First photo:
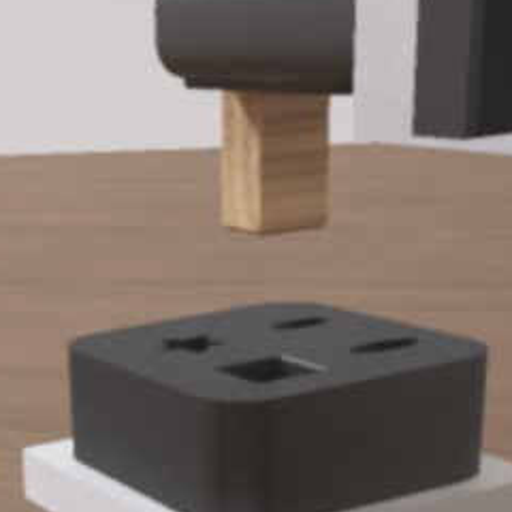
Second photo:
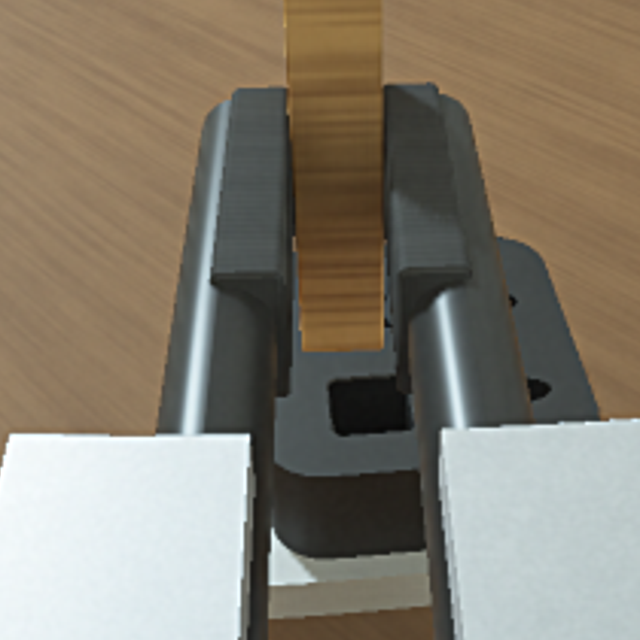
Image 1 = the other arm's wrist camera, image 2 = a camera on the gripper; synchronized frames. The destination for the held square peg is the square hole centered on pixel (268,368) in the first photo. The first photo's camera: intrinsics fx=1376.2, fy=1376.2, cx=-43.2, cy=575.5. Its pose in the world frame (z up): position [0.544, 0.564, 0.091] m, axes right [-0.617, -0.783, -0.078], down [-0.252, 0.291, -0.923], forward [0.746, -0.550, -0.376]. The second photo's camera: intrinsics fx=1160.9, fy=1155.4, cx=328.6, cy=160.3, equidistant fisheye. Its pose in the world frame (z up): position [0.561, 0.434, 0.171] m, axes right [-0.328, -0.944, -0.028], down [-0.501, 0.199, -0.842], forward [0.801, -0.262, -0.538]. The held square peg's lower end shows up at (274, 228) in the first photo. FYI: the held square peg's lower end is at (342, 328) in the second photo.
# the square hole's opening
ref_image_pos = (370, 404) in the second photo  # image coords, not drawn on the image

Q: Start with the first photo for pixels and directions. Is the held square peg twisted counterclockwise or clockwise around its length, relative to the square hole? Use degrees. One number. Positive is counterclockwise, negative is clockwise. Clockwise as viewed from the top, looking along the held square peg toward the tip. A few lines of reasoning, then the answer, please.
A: Across its tip, its midline runs from (244, 233) to (303, 224)
Matched to the square hole, that would run from (246, 233) to (301, 224)
So it's rolled about 4° clockwise
=> -4
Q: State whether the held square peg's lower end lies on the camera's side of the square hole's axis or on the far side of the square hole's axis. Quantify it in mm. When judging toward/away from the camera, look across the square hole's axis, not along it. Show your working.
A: The first photo: tip at (274, 228), square hole at (268, 368)
The second photo: tip at (342, 328), square hole at (370, 404)
Let g be the gap along the axis, d the offset away from the first photo's camera, and s the offset to the right in the first photo
s ≈ 0.7 mm
In the first photo it looks 21.4 mm out along the axis: 0.97 g + 0.25 d = 21.4
In the second photo it looks -4.2 mm across the axis (right is positive): 0.5 d + 0.87 s = -4.2
Solving: g = 24.5 mm, d = -9.6 mm
=> Camera's side, 9.6 mm
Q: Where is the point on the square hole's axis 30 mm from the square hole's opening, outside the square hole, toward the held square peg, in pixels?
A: (270, 184)
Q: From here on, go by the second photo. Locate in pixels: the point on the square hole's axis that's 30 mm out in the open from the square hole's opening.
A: (369, 264)
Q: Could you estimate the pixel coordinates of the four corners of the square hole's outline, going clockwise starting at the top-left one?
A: (327, 380), (405, 373), (415, 428), (334, 435)
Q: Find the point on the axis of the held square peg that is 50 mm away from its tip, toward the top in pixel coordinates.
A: (333, 27)
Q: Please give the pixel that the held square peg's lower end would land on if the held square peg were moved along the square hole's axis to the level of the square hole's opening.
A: (345, 440)
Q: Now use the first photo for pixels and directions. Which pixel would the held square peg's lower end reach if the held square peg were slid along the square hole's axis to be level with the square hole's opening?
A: (272, 383)
